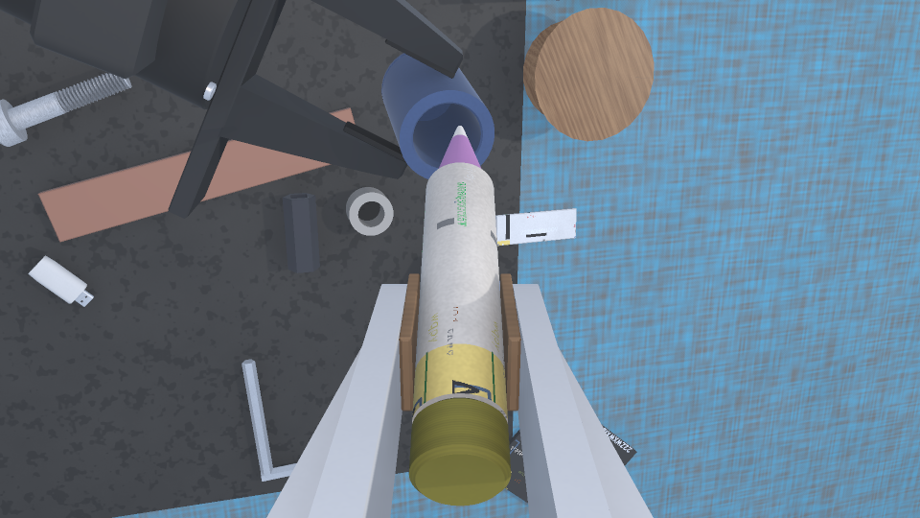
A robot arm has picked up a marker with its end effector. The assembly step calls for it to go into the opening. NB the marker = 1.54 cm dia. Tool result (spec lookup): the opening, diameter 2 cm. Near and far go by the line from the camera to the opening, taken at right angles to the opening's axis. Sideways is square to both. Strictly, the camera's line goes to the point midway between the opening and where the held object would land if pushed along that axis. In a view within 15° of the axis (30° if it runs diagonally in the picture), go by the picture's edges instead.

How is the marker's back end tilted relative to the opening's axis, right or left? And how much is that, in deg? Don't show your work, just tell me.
left, 14°
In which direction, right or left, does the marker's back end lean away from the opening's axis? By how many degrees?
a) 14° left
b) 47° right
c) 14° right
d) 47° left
a
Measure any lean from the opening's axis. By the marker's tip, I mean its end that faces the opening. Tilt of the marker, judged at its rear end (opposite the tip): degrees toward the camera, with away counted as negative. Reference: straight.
-3°
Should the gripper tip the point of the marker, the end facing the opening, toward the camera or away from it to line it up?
Away from it
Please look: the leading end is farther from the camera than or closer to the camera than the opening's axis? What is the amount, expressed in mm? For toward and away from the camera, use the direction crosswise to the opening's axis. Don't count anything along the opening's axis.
closer, 10 mm
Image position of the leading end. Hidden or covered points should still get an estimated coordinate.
(460, 128)
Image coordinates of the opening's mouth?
(447, 137)
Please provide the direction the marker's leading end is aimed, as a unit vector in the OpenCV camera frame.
[0.00, -0.64, 0.77]
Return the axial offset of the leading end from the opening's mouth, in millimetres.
22 mm
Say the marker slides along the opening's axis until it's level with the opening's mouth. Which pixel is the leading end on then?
(444, 100)
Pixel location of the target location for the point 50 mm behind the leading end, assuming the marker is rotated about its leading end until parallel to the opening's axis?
(510, 218)
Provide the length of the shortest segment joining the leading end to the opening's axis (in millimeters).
11 mm
